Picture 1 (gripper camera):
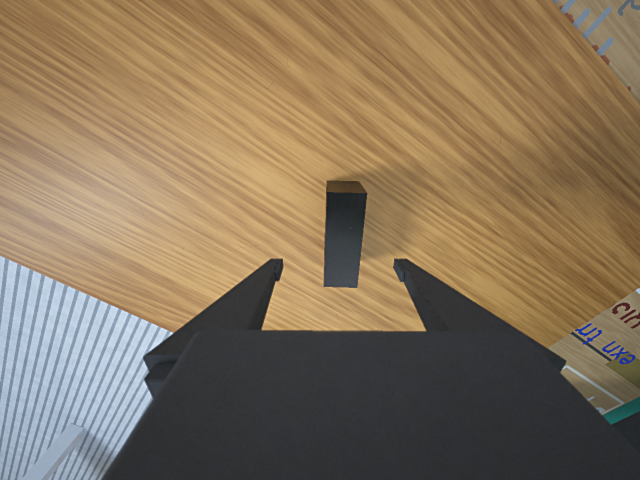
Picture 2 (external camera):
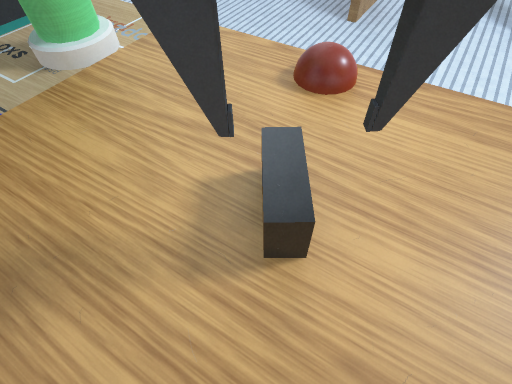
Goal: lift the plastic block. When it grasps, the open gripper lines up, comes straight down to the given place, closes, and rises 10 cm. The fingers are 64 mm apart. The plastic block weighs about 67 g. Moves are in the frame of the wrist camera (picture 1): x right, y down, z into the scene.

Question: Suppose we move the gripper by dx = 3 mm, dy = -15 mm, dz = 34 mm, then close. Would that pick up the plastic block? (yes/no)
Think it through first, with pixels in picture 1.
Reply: Open fingertips: (294, 237) and (383, 237)
Their height above the table: 31 mm
Way in: clear.
The fingers overlap it by 9 mm from their tips.
Width at the pads: 25 mm
Once gripped, the pads press on it head-on.
Weight: about 67 g
Center of mass: (341, 233), 2 mm horizontally from the middle of where it's gripped
The pads can hold that.
Answer: yes
